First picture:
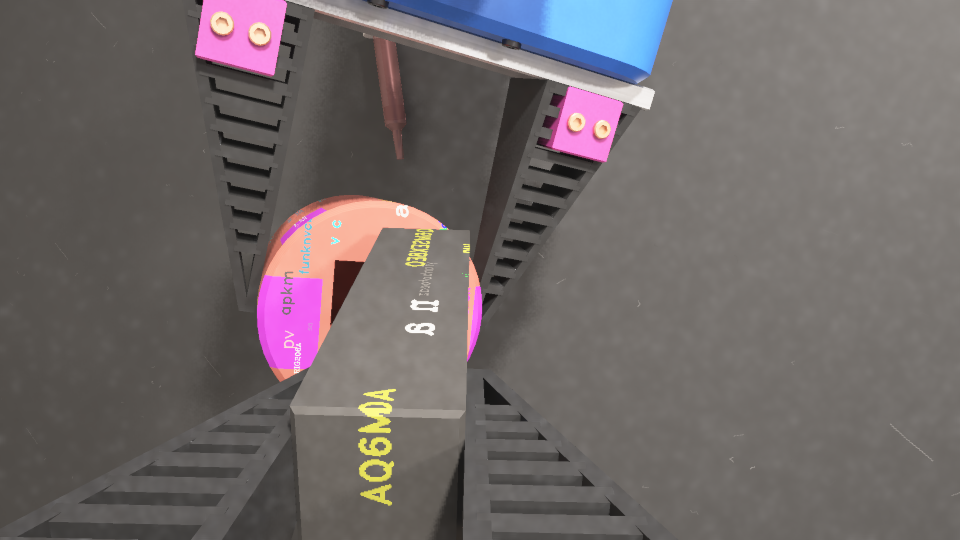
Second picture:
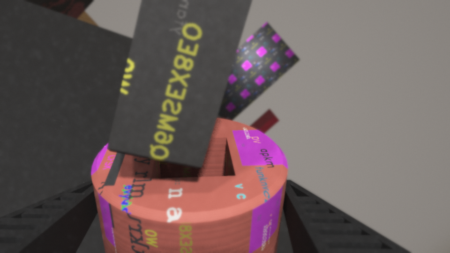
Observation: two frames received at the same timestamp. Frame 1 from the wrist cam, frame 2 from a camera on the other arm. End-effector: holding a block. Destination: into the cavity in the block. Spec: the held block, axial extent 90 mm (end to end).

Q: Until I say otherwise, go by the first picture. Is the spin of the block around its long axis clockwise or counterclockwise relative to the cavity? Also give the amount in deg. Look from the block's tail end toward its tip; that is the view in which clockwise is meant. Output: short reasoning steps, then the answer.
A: Across its tip, its midline runs from (386, 268) to (465, 270)
Matched to the cavity, that would run from (386, 264) to (465, 274)
So it's rolled about 6° counterclockwise
Final answer: 6° counterclockwise

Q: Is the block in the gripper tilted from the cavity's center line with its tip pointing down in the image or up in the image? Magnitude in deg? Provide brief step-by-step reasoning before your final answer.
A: Tip at (426, 269)
50 mm back along its center line: (407, 353)
If it were straight, that would be at (491, 306)
The difference has a component of 44.1 px down in the image
At about 5.3 px/mm, that's 44.1 / 5.3 = 8.3 mm
Its tail end leans asin(8.3 / 50) = 10° that way, so its tip points up in the image
Final answer: 10° up

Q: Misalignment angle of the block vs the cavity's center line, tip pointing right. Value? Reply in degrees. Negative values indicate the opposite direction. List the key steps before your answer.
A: Tip at (426, 269)
50 mm back along its center line: (407, 353)
If it were straight, that would be at (491, 306)
The difference has a component of 79.3 px left
At about 5.25 px/mm, that's 79.3 / 5.25 = 15.1 mm
Its tail end leans asin(15.1 / 50) = 18° that way, so its tip points right
Final answer: 18

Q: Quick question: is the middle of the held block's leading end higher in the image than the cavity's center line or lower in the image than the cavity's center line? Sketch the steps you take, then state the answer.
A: Tip at (426, 269), cavity at (376, 306)
Gap along the axis ≈ 10.3 mm
Pushed straight in, it lands at (417, 264)
Its miss has a component of 40.0 px up in the image
Scale that way ≈ 3.69 px/mm
Offset = 40.0 / 3.69 = 10.8 mm
Final answer: higher
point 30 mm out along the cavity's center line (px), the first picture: (399, 331)
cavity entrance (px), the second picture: (193, 155)
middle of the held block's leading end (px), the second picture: (154, 146)
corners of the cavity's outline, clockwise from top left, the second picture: (158, 139), (226, 137), (235, 175), (150, 178)
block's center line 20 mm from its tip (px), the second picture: (174, 71)
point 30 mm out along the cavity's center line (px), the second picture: (191, 59)
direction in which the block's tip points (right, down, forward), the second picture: [-0.29, 0.94, 0.20]
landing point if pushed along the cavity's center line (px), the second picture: (157, 178)
